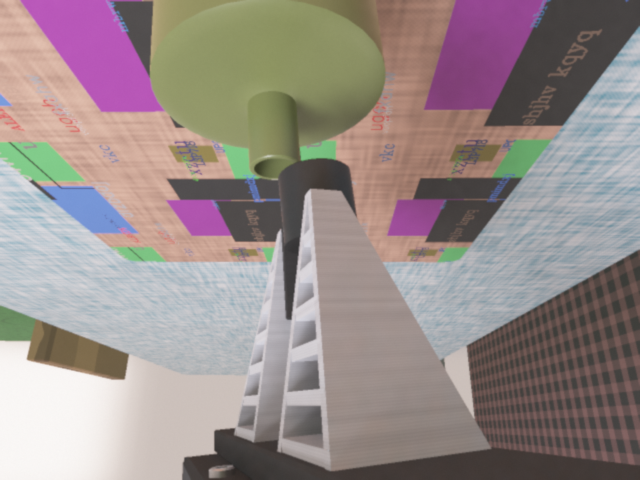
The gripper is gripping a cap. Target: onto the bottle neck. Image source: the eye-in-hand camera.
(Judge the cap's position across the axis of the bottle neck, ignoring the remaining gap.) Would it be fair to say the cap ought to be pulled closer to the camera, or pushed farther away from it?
pushed
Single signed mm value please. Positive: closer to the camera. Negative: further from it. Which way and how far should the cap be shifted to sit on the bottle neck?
-9.0
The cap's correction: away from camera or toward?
Away from the camera.
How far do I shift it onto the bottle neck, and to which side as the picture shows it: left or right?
8.7 mm to the left
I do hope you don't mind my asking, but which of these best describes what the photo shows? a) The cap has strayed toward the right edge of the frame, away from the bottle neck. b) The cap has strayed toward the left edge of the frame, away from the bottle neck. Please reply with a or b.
a
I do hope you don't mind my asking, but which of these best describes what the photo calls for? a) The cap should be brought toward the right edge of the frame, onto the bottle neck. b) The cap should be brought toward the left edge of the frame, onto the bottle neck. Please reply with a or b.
b
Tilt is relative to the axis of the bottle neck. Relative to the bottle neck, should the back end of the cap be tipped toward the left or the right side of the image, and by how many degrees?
Toward the left side, 2 degrees
